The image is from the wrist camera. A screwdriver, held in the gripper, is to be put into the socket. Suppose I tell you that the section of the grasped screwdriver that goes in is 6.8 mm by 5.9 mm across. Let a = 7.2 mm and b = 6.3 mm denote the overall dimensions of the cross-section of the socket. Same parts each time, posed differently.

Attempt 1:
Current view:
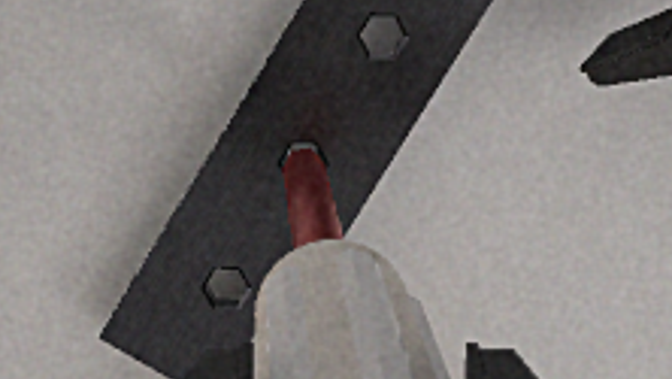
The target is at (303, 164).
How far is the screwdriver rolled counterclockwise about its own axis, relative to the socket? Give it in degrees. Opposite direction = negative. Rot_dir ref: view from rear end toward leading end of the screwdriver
9
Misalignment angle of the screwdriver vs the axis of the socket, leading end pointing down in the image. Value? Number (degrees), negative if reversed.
-2
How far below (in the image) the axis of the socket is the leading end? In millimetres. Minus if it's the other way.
0
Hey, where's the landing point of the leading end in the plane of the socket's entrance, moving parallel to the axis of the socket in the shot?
(303, 163)
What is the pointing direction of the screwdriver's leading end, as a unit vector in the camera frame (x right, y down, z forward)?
[-0.09, -0.20, 0.98]

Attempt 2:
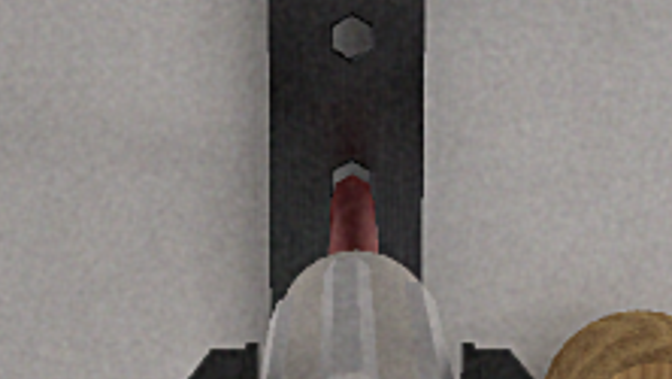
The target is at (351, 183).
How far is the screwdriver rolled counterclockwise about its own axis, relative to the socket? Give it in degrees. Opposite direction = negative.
0
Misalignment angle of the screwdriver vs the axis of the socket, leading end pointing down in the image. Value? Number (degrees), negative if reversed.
0
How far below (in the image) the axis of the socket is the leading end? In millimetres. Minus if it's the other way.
0
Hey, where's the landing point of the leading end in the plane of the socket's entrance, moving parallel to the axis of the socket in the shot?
(351, 183)
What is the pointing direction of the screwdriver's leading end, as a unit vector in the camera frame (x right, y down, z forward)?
[-0.02, -0.16, 0.99]

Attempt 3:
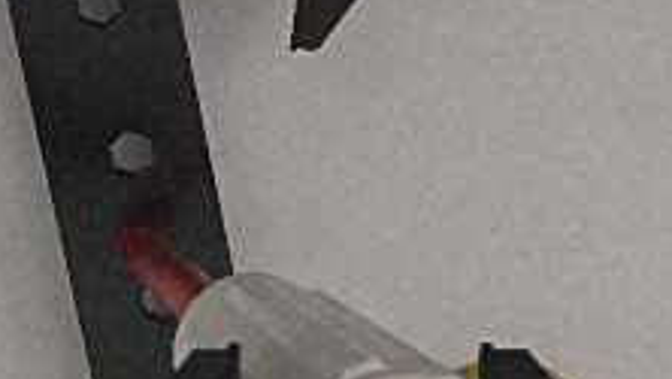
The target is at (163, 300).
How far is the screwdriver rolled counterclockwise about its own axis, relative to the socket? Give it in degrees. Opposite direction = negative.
-3
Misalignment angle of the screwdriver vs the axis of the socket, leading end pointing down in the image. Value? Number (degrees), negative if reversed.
2
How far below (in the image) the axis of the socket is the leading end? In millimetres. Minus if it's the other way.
-10
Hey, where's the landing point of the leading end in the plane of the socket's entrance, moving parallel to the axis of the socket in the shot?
(133, 241)
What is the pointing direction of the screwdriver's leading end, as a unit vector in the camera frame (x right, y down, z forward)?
[-0.32, -0.09, 0.94]

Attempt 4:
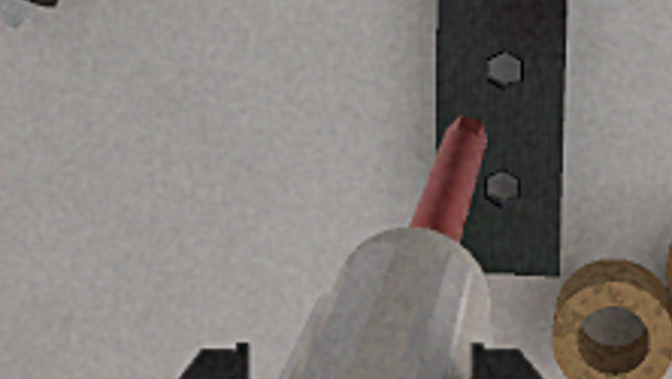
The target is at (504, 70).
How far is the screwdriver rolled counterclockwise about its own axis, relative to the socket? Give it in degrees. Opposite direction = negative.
15
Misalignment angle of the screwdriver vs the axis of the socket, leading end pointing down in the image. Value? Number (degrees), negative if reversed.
-2
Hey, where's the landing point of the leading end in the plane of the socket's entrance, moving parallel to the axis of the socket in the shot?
(498, 70)
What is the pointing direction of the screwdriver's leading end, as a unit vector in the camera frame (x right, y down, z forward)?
[0.14, -0.25, 0.96]

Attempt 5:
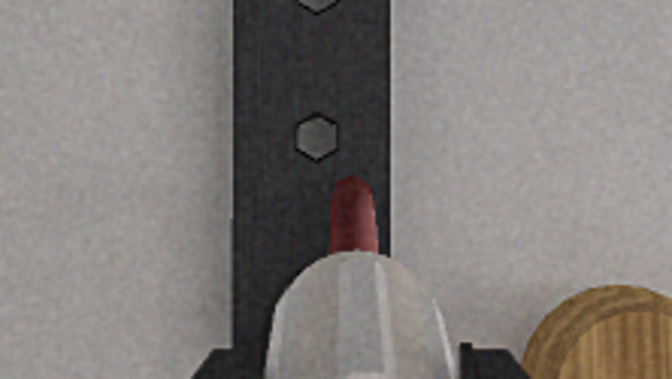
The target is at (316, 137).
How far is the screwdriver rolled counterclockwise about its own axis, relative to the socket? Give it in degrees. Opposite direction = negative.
-11
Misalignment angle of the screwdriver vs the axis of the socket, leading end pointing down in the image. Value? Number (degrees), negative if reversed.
-13
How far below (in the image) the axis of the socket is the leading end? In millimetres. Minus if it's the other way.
9
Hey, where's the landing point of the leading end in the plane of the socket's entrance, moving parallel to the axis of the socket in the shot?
(351, 194)
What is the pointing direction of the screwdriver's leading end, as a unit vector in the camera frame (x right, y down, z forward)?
[-0.02, -0.16, 0.99]

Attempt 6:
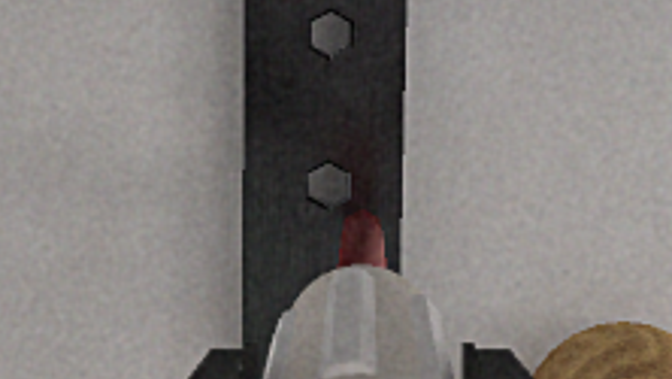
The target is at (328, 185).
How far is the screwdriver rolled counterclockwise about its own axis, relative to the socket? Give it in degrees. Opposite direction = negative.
1
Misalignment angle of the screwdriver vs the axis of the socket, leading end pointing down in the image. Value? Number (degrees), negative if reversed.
3
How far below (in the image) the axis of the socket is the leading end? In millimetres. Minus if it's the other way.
7
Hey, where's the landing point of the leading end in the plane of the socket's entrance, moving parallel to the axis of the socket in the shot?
(362, 228)
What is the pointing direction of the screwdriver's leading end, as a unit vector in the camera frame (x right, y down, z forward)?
[0.00, -0.11, 0.99]

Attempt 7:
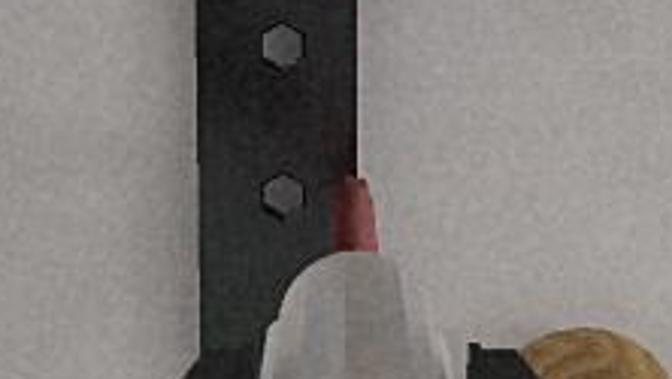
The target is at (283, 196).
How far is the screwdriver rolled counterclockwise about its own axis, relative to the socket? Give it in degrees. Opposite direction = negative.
18
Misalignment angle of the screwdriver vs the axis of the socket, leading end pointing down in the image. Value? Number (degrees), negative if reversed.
0
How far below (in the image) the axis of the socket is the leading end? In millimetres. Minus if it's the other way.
-1
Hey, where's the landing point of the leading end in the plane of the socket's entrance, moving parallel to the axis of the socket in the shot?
(351, 192)
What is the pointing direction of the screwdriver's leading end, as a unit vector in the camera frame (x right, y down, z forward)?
[-0.02, -0.16, 0.99]

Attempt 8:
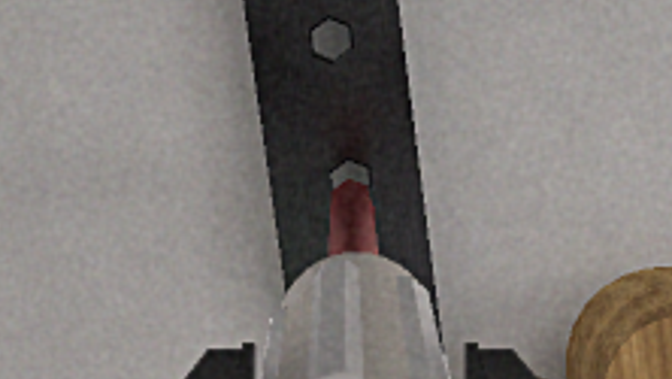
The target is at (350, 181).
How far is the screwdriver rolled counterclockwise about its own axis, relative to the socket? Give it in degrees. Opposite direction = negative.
0
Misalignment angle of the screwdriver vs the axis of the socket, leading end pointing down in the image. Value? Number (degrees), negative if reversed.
0
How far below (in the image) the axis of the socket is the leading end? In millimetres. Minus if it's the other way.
0
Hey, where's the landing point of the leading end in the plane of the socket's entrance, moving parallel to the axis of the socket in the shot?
(350, 182)
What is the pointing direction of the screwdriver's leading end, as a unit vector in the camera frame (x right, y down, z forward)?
[-0.02, -0.16, 0.99]
